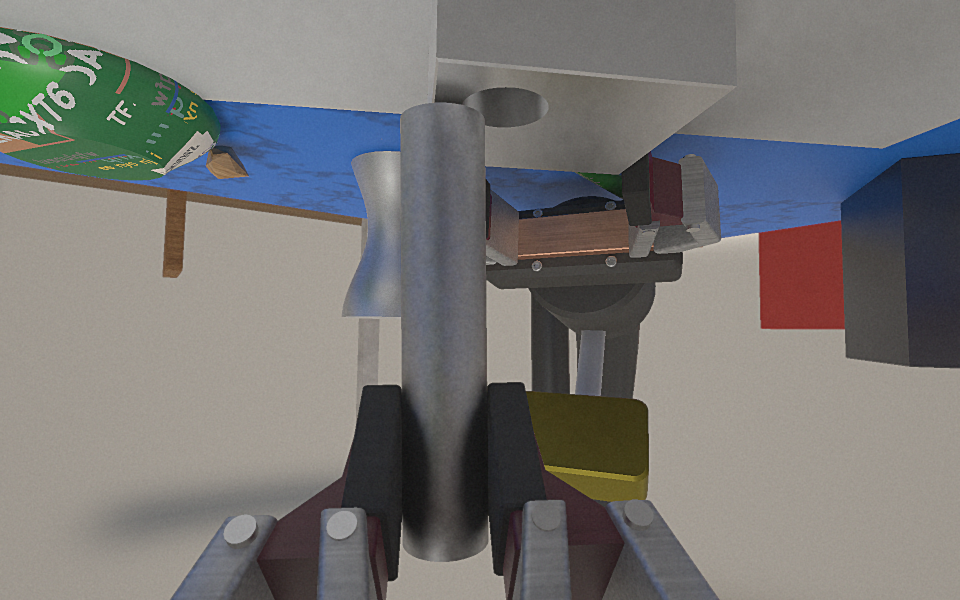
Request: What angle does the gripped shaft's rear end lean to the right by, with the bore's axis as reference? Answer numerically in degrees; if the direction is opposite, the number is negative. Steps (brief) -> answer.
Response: Leading end at [442, 120]
50 mm back along its center line: [444, 350]
If it were straight, that would be at [438, 351]
The difference has a component of 5.7 px to the right
At about 4.7 px/mm, that's 5.7 / 4.7 = 1.2 mm
Its rear end leans asin(1.2 / 50) = 1° that way, so its leading end points to the left
Final answer: 1
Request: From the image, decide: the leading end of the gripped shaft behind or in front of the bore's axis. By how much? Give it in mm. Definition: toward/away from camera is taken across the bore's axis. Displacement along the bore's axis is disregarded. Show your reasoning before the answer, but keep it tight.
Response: Leading end at [442, 120], bore at [504, 109]
Gap along the axis ≈ 1.8 mm
Pushed straight in, it lands at [442, 112]
Its miss has a component of 4.8 px away from the viewer
Scale that way ≈ 2.11 px/mm
Offset = 4.8 / 2.11 = 2.3 mm
Final answer: behind, 2.3 mm
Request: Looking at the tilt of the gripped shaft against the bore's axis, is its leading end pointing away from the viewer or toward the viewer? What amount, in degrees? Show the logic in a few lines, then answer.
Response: If it were straight, the gripped shaft would be seen about 66° from end-on
It's seen about 68° from end-on
Its rear end leans 68 - 66 = 2° away from the viewer, so its leading end points toward the viewer
Final answer: toward, 2°
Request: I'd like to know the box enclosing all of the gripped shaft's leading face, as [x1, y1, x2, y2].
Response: [400, 102, 484, 136]
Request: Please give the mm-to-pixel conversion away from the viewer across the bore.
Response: 2.2
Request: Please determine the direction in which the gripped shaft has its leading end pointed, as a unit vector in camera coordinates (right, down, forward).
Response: [-0.01, -1.00, 0.02]
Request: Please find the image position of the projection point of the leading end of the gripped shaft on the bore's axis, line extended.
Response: [504, 117]
